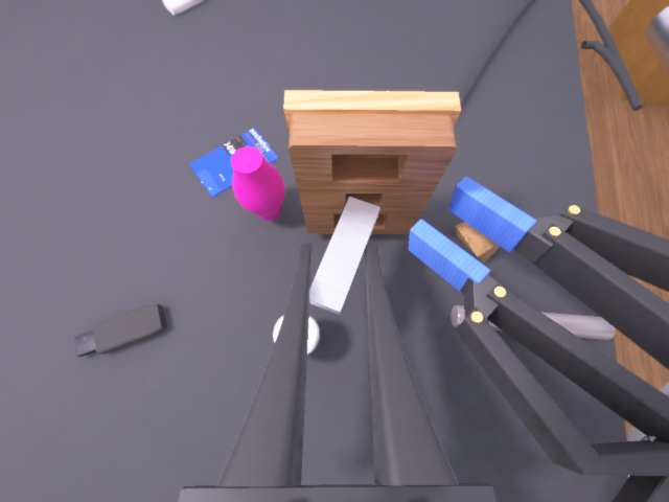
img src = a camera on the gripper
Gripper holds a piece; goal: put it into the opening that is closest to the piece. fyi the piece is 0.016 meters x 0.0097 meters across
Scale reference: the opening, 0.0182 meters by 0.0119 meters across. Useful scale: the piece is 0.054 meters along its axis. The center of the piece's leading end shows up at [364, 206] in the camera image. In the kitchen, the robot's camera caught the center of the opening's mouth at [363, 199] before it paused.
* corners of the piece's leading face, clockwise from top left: [349, 196], [380, 207], [378, 216], [348, 205]
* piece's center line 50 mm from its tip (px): [326, 299]
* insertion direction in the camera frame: [0.00, -0.94, 0.33]
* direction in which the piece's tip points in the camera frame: [0.36, -0.88, 0.32]
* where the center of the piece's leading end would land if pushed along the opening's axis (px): [363, 197]
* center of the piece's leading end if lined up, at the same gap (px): [363, 208]
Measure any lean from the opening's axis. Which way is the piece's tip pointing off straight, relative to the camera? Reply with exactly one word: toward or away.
away
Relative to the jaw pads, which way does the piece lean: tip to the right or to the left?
right
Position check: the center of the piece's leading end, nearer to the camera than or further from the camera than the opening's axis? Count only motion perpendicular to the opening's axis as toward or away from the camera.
nearer
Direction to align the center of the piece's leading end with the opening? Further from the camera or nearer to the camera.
further
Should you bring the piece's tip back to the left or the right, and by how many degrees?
The left, 21.0°
